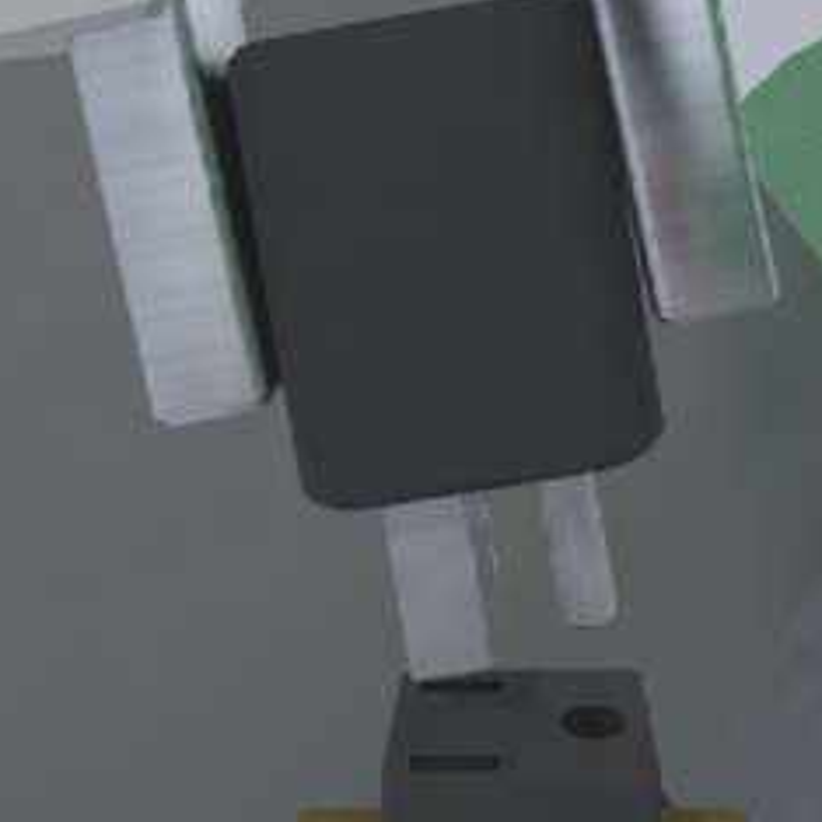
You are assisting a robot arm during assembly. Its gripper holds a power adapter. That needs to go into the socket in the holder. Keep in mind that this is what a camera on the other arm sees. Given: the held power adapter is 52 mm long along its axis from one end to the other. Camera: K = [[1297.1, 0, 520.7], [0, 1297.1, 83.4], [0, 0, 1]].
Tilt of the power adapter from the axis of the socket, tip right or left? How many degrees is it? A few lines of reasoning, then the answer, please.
Tip at (520, 629)
50 mm back along its center line: (417, 40)
If it were straight, that would be at (520, 32)
The difference has a component of 102.7 px left
At about 11.99 px/mm, that's 102.7 / 11.99 = 8.6 mm
Its back end leans asin(8.6 / 50) = 10° that way, so its tip points right
Final answer: 10° right
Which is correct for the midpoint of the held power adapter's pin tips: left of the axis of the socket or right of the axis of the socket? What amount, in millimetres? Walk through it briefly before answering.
Tip at (520, 629), socket at (521, 722)
Gap along the axis ≈ 6.5 mm
Pushed straight in, it lands at (520, 707)
Its miss has a component of 0.6 px left
Scale that way ≈ 12.09 px/mm
Offset = 0.6 / 12.09 = 0.0 mm
Final answer: 0.0 mm
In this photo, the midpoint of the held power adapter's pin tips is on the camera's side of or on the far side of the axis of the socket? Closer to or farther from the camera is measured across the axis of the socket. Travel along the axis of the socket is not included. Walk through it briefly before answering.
Tip at (520, 629), socket at (521, 722)
Gap along the axis ≈ 6.5 mm
Pushed straight in, it lands at (520, 707)
Its miss has a component of 14.5 px away from the camera
Scale that way ≈ 5.93 px/mm
Offset = 14.5 / 5.93 = 2.4 mm
Final answer: Far side
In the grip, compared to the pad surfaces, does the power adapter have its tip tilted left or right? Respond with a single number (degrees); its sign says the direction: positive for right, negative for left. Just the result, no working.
-2
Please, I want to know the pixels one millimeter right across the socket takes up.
12.2
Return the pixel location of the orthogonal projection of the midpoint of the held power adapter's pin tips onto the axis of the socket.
(521, 642)
